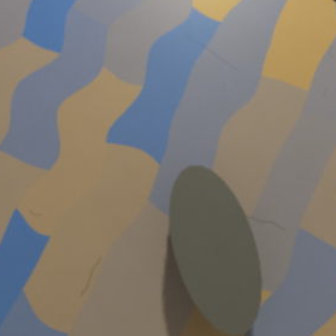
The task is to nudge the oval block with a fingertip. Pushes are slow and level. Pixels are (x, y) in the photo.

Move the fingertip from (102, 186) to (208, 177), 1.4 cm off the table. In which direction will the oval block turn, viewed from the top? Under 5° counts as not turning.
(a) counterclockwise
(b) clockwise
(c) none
b
